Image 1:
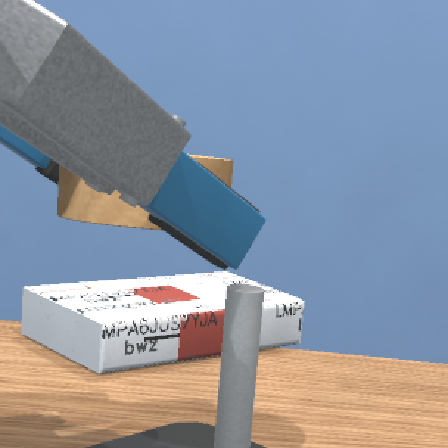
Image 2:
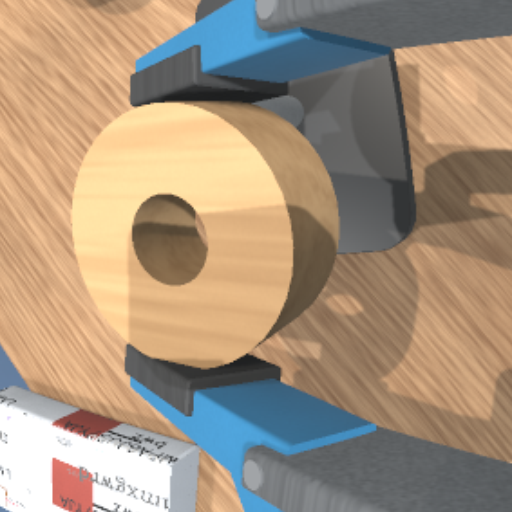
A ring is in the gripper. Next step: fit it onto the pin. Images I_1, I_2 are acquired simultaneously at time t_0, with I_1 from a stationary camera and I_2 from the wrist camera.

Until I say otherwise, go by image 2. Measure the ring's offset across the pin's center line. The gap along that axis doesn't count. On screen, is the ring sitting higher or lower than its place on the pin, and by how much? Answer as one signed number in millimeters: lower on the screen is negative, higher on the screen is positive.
-28.1 mm
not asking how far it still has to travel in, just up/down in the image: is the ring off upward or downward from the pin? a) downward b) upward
a
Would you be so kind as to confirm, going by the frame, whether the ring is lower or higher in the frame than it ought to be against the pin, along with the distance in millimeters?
Lower, 28.1 mm
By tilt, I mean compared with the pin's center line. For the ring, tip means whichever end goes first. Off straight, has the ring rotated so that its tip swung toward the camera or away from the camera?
Toward the camera
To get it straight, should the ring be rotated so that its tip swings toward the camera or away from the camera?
Away from the camera
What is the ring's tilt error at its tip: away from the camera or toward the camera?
The tip is off by 3.3° toward the camera.
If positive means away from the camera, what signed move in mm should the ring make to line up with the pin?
+18.2 mm
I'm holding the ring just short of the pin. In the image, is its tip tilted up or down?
Up
